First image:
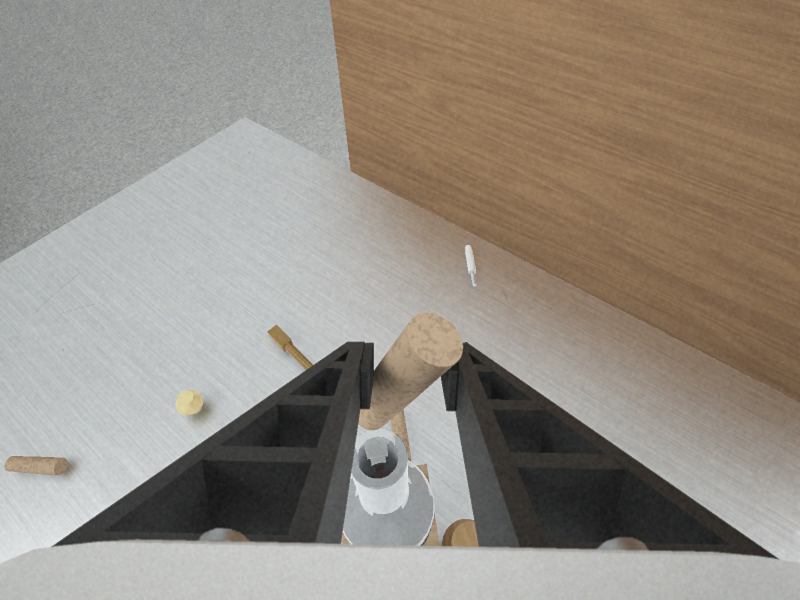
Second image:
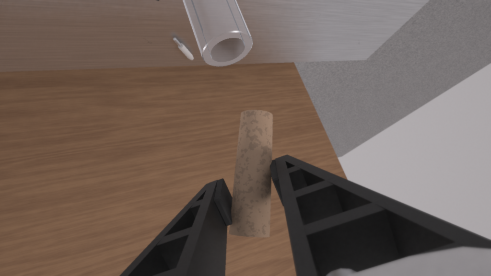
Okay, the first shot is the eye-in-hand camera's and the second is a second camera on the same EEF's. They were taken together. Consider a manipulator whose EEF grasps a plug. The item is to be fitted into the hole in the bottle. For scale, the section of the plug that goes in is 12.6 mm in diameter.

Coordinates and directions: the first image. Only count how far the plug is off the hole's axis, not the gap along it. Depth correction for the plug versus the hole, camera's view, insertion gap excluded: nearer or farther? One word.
nearer
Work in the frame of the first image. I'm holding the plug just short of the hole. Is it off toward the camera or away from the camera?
It's off away from the camera.
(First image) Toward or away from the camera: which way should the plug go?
Toward the camera
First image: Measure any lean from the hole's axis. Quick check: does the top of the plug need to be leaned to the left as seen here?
Yes.
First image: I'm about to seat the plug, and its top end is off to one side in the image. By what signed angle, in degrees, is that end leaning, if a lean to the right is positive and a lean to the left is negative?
24°
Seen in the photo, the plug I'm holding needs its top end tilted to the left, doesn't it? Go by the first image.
Yes
